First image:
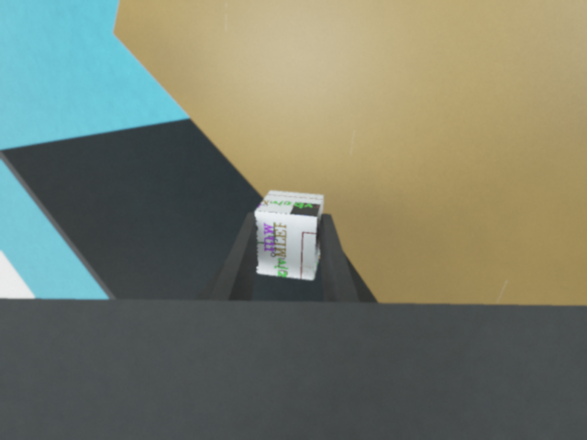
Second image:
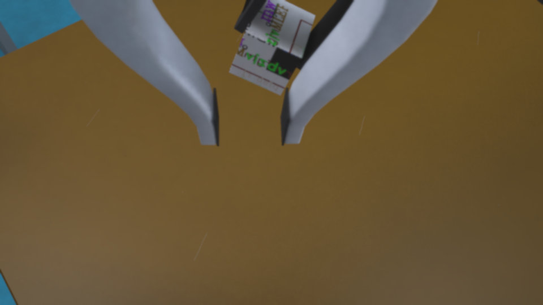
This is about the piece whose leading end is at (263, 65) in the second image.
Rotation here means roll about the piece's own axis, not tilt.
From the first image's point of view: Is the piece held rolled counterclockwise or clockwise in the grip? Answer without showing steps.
clockwise

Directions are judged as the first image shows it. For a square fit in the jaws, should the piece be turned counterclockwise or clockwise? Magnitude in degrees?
counterclockwise, 10°

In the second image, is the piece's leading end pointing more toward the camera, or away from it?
toward
